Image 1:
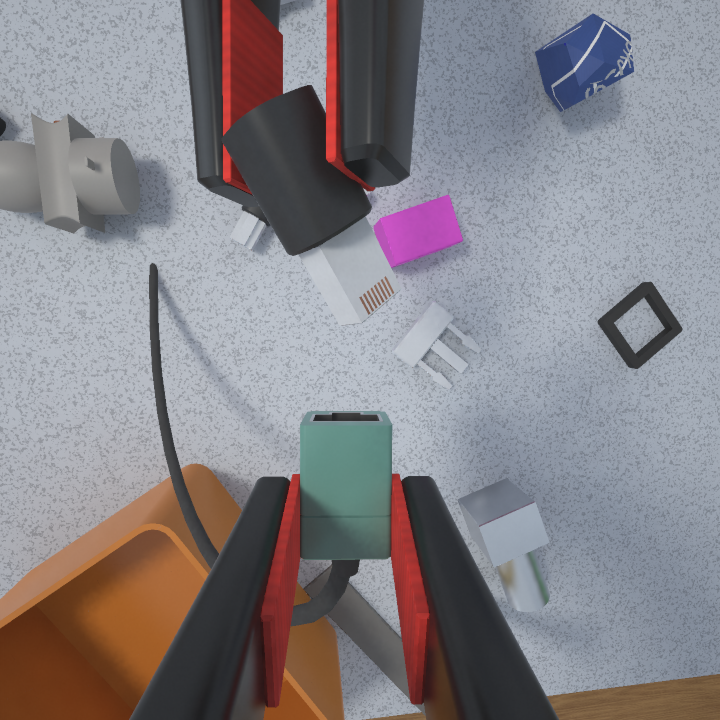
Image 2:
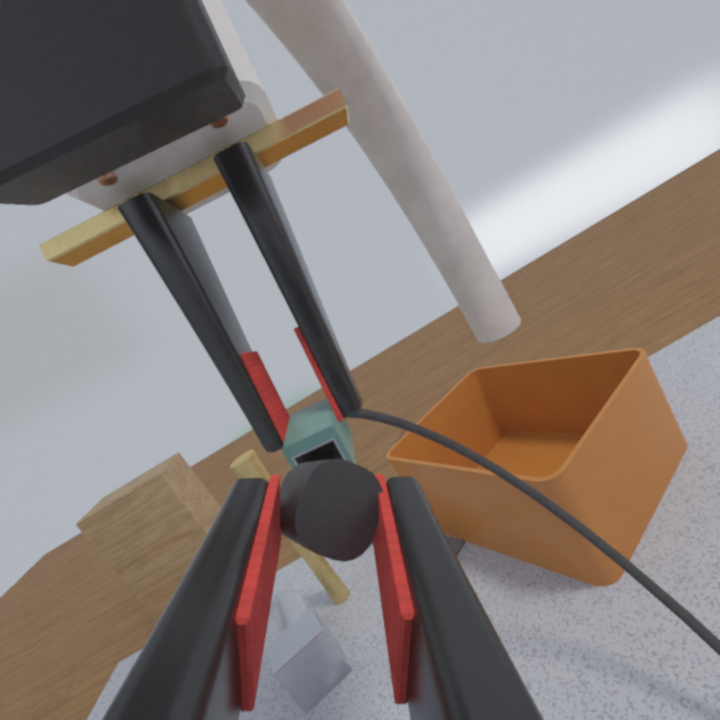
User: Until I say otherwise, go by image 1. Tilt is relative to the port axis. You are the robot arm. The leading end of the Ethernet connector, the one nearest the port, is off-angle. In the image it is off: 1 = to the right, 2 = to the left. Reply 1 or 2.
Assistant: 1

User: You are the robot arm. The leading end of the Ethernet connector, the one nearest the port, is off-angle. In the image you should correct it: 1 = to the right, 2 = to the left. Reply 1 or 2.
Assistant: 2

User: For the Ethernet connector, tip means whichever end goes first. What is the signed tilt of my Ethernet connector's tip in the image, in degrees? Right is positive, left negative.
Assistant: 28.3°

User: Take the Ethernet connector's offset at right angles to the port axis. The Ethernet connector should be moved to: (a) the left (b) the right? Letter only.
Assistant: a

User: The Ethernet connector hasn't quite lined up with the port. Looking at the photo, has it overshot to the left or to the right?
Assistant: It has overshot to the right.

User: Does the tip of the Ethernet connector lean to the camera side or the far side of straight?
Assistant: It leans to the far side, by 21.4°.

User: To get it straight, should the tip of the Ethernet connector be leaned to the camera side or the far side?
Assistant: Lean it 21.4° to the camera side.

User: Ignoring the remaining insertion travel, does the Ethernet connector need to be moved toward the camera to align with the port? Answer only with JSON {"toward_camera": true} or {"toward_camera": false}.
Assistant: {"toward_camera": false}

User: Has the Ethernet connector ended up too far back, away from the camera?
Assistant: No

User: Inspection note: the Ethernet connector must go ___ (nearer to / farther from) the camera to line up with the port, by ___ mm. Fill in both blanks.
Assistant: Farther from, 3.2 mm
